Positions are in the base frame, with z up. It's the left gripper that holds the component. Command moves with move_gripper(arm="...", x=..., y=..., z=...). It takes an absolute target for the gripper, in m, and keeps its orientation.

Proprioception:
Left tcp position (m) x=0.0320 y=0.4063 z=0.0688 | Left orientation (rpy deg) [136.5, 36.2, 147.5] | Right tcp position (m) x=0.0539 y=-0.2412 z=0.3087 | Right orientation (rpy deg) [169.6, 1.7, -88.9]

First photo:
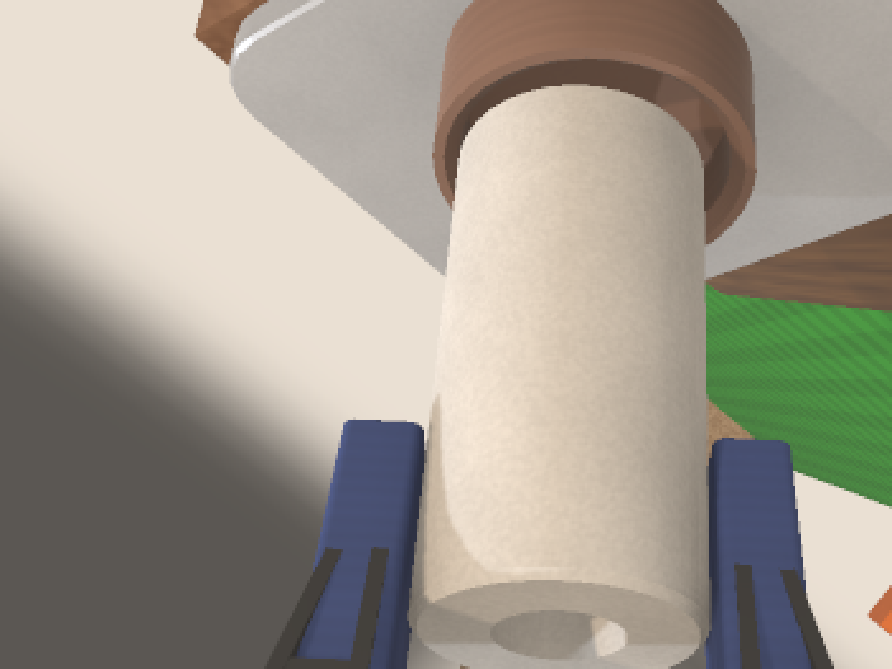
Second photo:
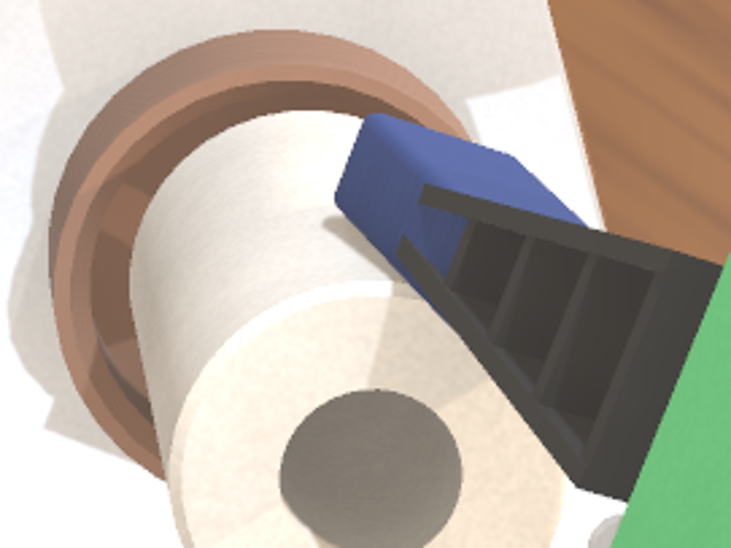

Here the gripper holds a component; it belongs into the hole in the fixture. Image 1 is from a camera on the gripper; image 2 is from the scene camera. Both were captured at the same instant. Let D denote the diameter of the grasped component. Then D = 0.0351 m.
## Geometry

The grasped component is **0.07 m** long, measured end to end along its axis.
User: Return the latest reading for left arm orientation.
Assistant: [136.5, 36.2, 147.5]
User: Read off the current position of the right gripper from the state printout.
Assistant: x=0.0539 y=-0.2412 z=0.3087
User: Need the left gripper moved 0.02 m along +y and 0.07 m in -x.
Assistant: move_gripper(arm="left", x=-0.0380, y=0.4263, z=0.0688)
